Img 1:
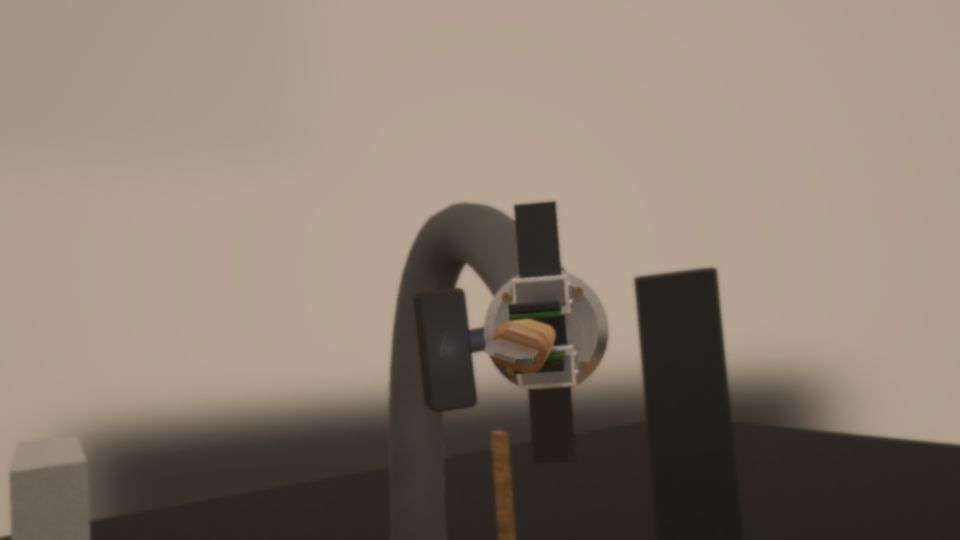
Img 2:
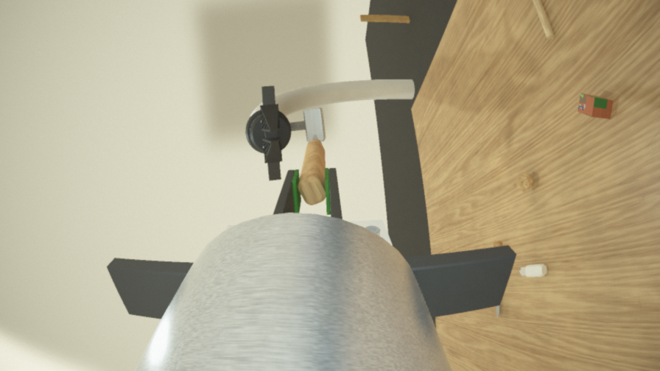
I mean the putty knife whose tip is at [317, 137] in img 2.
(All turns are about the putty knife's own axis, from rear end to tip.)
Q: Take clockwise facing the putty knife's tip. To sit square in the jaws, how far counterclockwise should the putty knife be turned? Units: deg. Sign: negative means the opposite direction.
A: 22
